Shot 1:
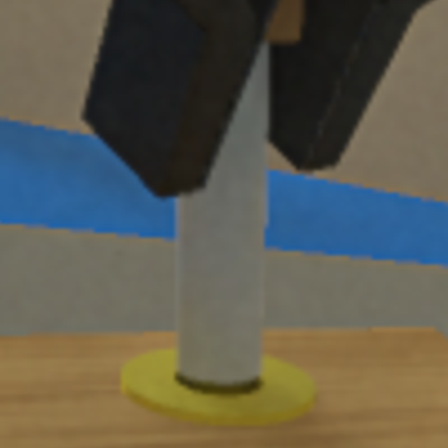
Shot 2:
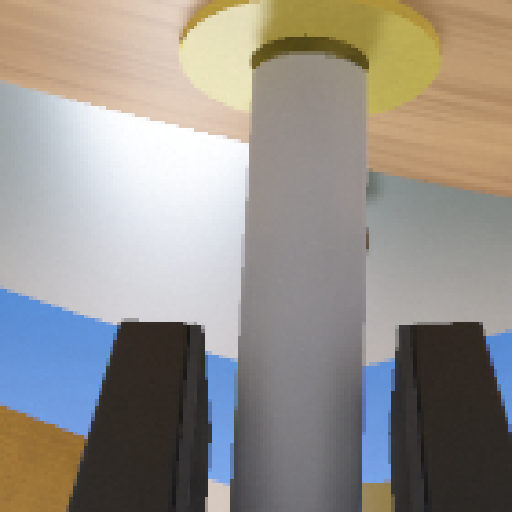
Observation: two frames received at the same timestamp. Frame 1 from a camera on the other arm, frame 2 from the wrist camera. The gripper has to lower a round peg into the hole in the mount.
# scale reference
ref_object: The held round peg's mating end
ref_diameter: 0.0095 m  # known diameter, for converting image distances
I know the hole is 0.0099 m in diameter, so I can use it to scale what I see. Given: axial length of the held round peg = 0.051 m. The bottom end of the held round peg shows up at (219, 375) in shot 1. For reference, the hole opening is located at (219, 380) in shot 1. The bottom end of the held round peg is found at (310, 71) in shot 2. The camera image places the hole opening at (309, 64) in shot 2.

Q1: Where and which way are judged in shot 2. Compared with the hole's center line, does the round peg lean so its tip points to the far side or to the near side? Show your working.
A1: Tip at (310, 71)
30 mm back along its center line: (298, 432)
If it were straight, that would be at (299, 427)
The difference has a component of 6.1 px to the far side
At about 2.64 px/mm, that's 6.1 / 2.64 = 2.3 mm
Its back end leans asin(2.3 / 30) = 4° that way, so its tip points to the near side
Answer: near side
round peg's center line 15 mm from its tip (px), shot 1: (221, 243)
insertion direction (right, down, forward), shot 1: [-0.13, 0.90, 0.41]
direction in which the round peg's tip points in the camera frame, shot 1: [-0.07, 0.93, 0.37]
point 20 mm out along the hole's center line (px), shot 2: (302, 292)
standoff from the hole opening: 0.6 mm
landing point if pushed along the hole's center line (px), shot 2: (310, 64)
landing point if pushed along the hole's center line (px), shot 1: (218, 380)
